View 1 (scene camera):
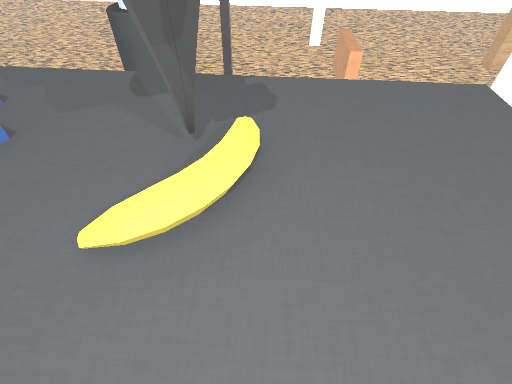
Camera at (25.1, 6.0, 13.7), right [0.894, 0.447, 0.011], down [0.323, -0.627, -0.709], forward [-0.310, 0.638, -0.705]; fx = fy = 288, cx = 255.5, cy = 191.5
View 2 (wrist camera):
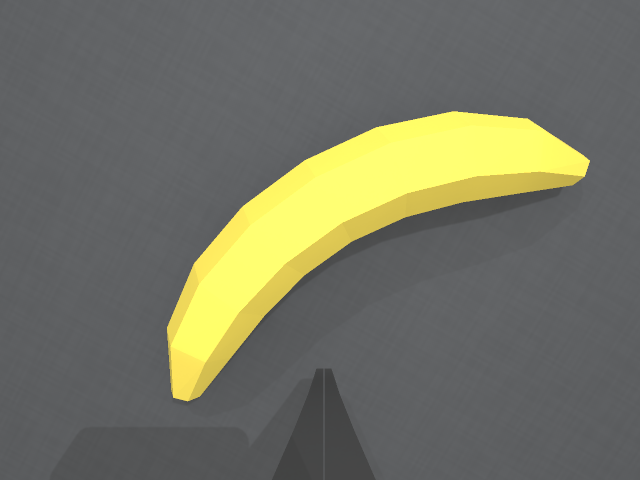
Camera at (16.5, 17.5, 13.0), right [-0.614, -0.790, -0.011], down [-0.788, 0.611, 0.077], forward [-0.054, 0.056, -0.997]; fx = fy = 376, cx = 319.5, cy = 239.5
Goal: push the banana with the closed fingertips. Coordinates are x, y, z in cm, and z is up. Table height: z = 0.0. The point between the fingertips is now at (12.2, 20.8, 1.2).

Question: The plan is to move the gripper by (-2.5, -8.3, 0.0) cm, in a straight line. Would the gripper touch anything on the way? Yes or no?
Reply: No
